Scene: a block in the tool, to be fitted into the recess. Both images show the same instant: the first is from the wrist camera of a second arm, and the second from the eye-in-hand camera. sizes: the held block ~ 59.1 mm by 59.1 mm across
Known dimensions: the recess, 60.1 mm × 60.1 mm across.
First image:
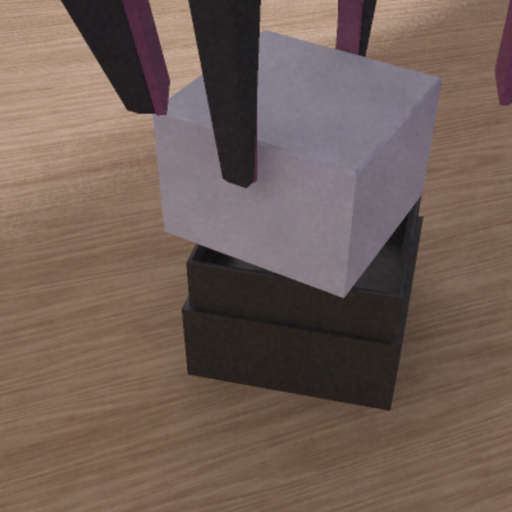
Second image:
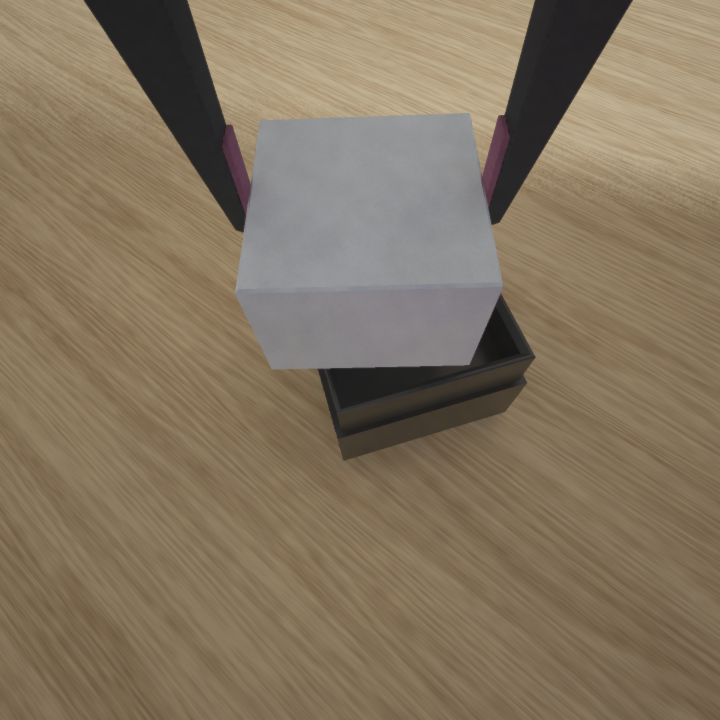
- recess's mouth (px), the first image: (314, 216)
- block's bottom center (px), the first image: (299, 213)
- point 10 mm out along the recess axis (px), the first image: (316, 190)
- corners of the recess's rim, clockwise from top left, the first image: (248, 155), (414, 180), (394, 288), (199, 256)
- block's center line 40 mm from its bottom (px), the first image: (304, 93)
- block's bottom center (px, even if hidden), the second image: (368, 287)
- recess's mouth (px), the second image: (404, 301)
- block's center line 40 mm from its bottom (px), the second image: (366, 192)
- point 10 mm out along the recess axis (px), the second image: (406, 283)
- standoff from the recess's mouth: 0.9 cm
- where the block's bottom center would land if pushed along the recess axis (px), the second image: (368, 303)
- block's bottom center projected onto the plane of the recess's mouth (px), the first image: (298, 236)

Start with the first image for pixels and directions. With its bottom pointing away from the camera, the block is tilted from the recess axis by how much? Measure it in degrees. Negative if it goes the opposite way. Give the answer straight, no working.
0

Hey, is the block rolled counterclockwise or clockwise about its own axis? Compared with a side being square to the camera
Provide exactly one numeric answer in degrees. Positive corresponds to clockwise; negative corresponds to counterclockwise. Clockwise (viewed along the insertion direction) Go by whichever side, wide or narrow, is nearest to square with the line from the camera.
+26

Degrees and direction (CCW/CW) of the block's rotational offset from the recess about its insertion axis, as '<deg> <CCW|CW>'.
16 CW

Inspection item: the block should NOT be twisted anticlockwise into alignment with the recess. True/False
False

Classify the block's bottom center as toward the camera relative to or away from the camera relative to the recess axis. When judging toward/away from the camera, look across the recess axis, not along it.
toward

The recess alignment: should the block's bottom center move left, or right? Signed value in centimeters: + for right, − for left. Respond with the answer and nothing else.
+0.5

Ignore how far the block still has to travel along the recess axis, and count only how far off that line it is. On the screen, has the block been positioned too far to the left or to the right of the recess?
It has been positioned too far to the left.
